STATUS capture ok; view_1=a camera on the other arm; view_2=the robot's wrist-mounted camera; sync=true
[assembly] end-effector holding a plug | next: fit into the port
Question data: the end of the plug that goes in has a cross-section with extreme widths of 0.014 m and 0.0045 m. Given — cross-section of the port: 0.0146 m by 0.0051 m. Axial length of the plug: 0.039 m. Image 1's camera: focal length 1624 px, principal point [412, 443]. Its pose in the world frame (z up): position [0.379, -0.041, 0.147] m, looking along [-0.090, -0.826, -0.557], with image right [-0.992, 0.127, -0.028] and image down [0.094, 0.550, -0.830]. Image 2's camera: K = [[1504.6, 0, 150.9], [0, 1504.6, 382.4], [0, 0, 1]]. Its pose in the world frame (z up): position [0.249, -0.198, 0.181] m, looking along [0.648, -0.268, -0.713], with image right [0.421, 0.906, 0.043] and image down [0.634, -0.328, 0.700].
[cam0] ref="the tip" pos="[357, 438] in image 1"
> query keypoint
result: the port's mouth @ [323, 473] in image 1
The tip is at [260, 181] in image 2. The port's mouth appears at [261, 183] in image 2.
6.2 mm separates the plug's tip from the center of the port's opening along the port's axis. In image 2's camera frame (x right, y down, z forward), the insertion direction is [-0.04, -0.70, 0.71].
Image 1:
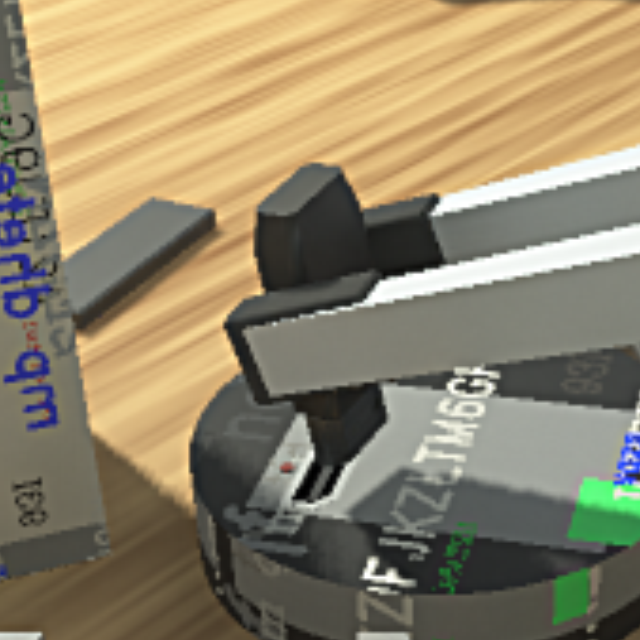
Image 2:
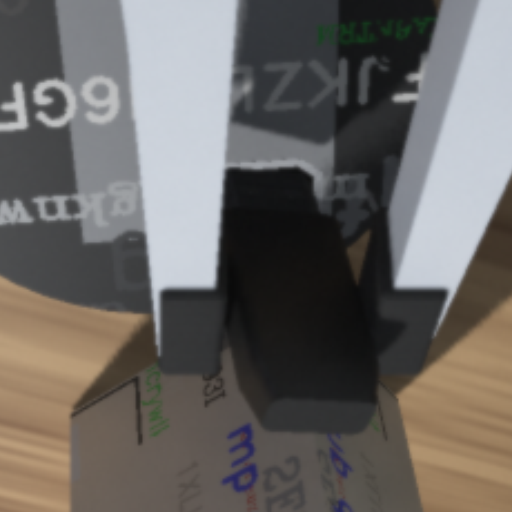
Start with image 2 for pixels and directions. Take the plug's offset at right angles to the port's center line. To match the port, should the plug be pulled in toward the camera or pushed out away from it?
Pushed out
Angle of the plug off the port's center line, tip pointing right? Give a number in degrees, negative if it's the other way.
-3
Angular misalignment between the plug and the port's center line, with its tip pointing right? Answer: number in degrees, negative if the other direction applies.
-3
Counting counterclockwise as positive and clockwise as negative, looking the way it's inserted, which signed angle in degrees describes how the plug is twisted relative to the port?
-16°
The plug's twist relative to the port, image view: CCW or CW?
CW
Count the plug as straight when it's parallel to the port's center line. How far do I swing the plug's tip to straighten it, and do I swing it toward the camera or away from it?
8°, away from the camera
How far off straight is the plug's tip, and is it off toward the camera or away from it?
8°, toward the camera
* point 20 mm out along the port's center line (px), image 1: [314, 351]
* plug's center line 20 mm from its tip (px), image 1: [329, 317]
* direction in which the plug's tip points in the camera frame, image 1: [0.17, 0.79, 0.58]
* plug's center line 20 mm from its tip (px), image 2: [288, 293]
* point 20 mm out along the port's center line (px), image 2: [275, 278]
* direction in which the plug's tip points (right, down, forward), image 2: [-0.13, -0.78, 0.62]
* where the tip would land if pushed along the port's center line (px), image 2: [256, 152]
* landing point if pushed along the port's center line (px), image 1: [359, 475]
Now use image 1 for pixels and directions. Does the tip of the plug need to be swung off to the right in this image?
No.
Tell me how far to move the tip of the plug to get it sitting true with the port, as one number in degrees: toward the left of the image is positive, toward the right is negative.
8°
